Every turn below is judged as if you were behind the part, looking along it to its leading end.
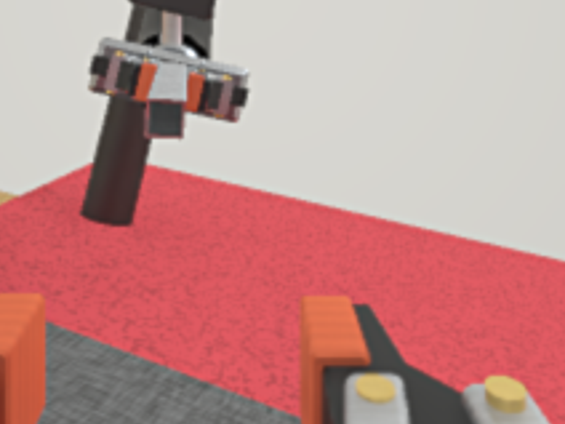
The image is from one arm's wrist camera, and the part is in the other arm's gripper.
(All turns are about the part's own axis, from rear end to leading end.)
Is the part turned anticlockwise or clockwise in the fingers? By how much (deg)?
clockwise, 10°

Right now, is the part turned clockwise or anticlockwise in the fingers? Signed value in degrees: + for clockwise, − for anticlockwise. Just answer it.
10
